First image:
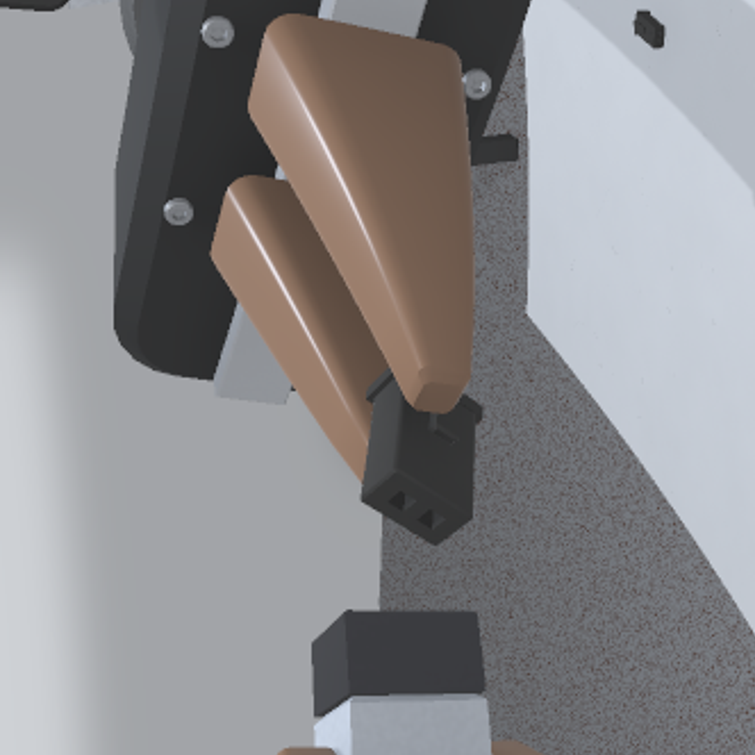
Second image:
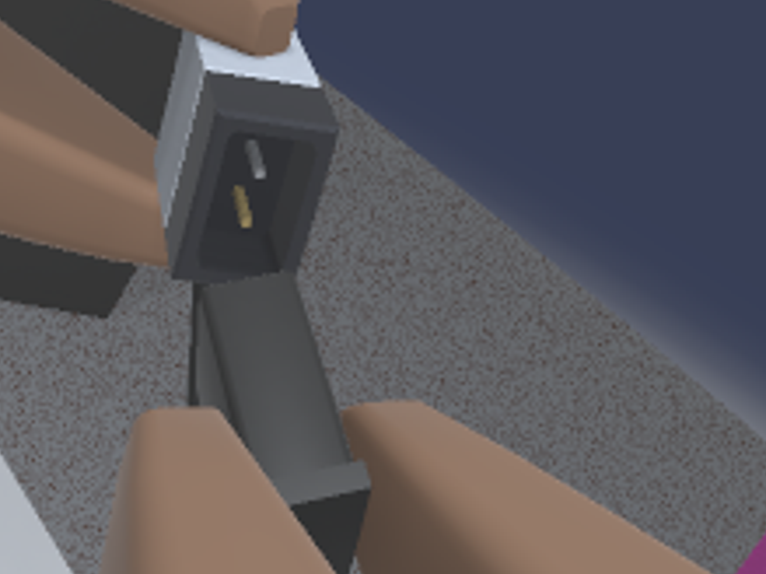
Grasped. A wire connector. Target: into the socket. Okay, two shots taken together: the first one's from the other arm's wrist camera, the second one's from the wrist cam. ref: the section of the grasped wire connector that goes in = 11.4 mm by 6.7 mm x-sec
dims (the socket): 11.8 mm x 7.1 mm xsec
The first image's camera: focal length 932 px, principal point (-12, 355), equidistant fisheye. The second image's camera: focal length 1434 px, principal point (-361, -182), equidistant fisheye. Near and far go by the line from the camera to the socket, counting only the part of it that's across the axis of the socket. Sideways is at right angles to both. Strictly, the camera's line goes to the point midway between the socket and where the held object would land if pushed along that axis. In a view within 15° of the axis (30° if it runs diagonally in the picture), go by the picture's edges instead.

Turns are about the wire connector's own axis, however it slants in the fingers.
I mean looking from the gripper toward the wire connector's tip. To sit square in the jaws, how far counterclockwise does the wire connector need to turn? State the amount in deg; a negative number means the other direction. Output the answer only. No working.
-17
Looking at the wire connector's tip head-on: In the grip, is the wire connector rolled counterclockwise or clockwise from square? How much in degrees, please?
Clockwise, 17°
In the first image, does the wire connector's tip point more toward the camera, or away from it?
Toward
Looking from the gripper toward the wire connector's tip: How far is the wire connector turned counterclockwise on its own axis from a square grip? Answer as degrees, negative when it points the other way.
17
